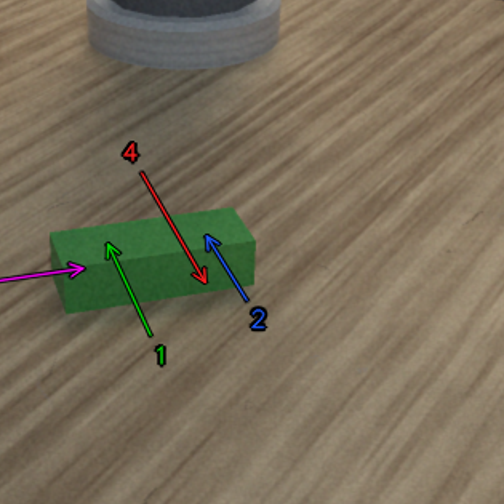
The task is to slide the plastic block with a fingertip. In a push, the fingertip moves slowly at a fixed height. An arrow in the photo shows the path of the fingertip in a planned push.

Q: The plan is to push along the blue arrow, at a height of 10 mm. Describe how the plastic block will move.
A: It slides, and turns counterclockwise by about 40° (seen from above).

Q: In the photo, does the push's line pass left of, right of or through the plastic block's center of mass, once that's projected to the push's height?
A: Right of it

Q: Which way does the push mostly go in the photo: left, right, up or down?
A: up

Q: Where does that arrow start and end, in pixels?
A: From (246, 300) to (206, 236)
